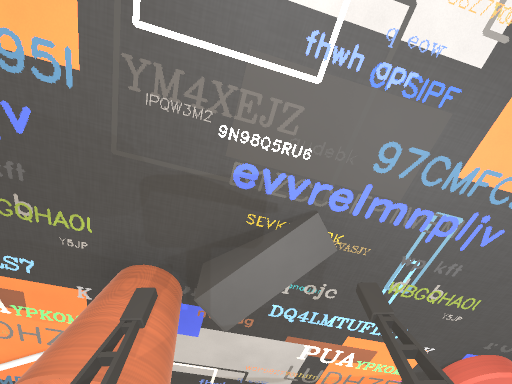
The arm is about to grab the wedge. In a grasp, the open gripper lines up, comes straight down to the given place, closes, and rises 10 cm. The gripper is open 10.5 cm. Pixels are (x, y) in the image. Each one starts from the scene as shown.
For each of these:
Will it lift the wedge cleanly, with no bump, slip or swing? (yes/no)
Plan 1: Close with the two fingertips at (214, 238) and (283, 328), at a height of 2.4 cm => yes
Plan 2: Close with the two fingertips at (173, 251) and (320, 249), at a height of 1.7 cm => no
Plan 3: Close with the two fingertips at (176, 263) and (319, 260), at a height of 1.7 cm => no
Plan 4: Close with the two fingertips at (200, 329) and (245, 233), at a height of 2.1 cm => no
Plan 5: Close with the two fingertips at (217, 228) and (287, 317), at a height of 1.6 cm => yes
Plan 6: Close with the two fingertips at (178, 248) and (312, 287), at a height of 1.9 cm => no
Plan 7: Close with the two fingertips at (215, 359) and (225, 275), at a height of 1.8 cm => no
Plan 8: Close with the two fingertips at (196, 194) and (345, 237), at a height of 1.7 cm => no
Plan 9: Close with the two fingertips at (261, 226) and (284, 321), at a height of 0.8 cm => yes
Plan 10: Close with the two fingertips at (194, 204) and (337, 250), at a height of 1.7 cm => no
